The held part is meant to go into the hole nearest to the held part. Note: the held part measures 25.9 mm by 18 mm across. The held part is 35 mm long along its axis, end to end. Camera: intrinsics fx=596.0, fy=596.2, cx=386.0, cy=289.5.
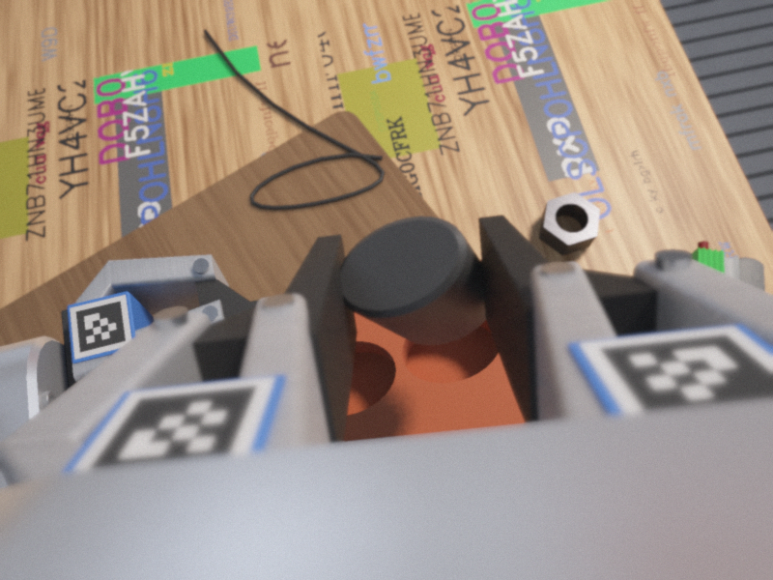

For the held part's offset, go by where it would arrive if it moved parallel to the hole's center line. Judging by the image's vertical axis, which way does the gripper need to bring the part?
Down
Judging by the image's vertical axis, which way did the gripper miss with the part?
Up
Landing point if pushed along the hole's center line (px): (447, 334)
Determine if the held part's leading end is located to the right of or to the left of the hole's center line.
Left
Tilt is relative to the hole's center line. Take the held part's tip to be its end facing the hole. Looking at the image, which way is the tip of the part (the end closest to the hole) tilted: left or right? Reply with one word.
right
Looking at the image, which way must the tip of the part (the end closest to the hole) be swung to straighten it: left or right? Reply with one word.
left
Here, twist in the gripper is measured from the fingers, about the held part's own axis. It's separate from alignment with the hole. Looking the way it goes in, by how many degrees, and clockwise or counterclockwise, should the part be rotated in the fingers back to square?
It should be rotated 12° clockwise back to square.
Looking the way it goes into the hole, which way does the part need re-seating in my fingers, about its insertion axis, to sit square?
Clockwise
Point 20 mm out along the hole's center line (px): (450, 325)
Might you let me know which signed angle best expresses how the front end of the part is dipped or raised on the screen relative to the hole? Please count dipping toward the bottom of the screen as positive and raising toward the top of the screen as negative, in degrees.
-5°
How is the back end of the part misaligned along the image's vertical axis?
Tilted down
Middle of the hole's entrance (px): (451, 345)
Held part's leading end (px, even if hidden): (444, 305)
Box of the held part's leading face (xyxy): [399, 270, 492, 340]
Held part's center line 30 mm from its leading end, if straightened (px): (441, 256)
